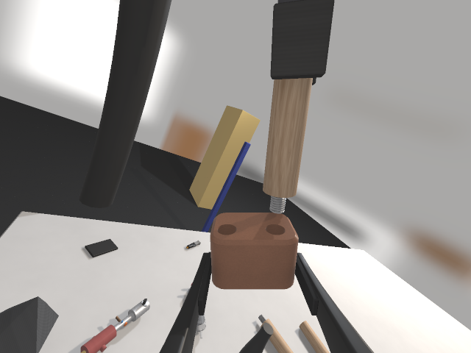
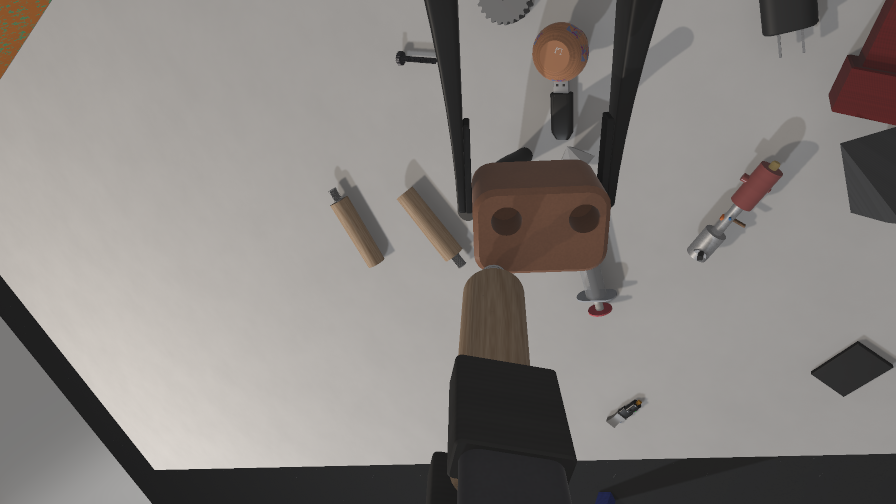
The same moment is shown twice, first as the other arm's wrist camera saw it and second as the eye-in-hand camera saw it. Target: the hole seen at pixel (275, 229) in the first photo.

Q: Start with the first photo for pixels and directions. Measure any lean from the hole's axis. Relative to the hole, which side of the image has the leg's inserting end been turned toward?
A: Left
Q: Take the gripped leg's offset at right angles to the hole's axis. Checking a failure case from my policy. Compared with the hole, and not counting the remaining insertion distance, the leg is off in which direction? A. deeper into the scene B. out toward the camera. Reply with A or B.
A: A
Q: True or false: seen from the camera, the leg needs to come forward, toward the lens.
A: True
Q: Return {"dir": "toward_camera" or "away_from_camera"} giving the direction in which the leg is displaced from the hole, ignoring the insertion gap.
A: {"dir": "away_from_camera"}
